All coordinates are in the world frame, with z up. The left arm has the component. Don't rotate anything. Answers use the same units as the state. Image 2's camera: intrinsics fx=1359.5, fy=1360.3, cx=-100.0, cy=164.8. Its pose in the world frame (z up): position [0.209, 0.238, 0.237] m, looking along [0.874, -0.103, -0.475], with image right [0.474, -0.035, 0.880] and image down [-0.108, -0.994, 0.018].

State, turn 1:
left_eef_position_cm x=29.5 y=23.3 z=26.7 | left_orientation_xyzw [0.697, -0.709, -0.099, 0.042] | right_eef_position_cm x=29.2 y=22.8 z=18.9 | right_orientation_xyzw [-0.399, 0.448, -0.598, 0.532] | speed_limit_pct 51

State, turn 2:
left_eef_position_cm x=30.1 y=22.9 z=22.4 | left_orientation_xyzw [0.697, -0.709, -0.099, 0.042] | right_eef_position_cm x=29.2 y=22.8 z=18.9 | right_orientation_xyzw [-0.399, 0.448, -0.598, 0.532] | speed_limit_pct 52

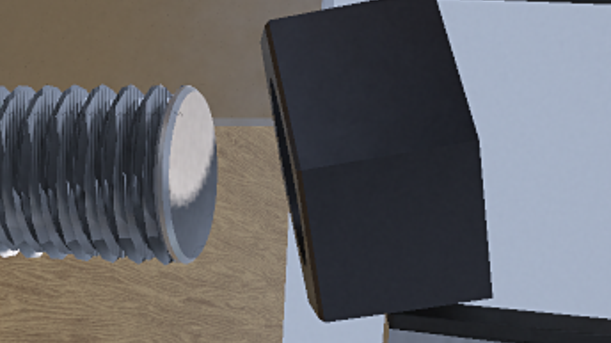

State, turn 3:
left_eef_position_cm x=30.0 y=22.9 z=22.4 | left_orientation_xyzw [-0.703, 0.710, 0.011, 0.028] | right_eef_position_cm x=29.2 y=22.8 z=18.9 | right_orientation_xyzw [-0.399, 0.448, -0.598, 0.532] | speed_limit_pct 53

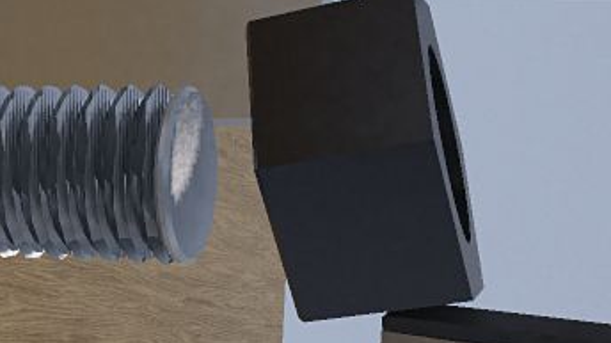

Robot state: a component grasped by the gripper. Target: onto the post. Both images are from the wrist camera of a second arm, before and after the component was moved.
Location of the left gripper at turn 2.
x=30.1 y=22.9 z=22.4
